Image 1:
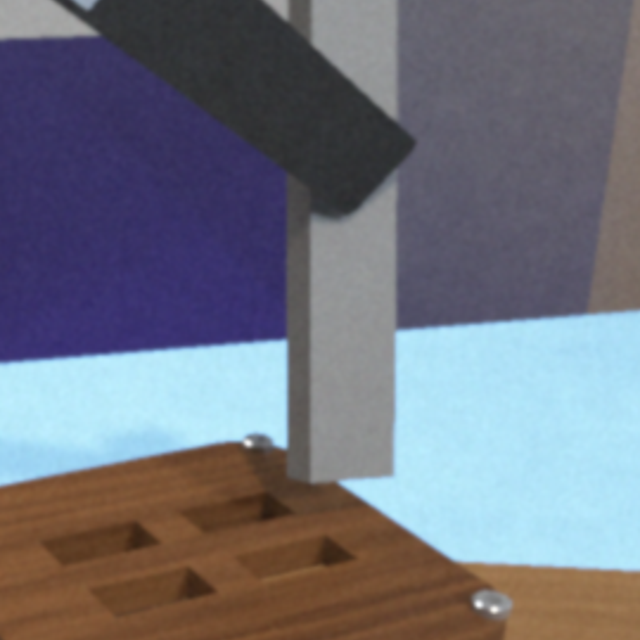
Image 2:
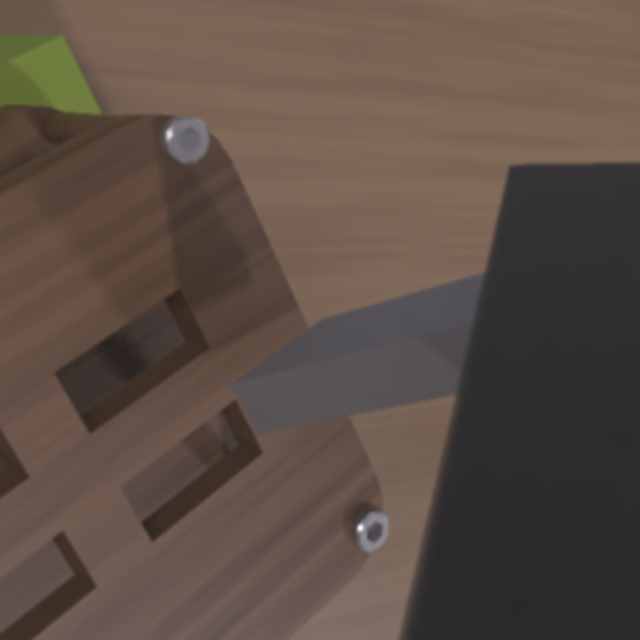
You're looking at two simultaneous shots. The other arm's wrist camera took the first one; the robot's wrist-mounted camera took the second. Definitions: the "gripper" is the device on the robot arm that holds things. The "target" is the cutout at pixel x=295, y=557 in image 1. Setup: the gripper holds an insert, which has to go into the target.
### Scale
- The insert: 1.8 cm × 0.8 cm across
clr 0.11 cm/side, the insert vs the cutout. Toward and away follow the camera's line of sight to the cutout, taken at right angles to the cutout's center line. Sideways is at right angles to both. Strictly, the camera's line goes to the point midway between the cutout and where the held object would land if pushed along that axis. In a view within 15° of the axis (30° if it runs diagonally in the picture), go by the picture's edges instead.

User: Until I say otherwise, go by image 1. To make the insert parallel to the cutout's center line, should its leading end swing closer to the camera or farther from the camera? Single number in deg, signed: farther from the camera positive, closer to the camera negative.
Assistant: 17

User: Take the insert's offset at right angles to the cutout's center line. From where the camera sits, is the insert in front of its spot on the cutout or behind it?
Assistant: behind

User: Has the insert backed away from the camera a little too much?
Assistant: Yes

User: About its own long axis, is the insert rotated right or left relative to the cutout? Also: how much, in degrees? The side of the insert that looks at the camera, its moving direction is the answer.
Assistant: 4° left

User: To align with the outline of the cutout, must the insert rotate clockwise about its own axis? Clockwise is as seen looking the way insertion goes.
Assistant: no

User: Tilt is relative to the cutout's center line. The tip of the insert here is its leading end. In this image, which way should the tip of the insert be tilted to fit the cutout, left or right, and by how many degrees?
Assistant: Left, 5 degrees

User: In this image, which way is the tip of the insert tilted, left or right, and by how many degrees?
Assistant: Right, 5 degrees
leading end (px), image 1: [340, 477]
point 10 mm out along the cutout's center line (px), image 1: [299, 507]
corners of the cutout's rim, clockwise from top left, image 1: [231, 556], [325, 534], [358, 559], [263, 582]
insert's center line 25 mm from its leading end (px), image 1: [341, 341]
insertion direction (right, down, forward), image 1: [-0.01, 0.94, 0.35]
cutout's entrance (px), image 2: [194, 469]
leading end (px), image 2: [291, 374]
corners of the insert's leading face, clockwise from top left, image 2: [229, 384], [322, 319], [349, 365], [259, 434]
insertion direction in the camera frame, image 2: [-0.77, -0.10, 0.63]
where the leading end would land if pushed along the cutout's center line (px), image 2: [252, 364]
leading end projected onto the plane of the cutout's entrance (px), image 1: [336, 523]
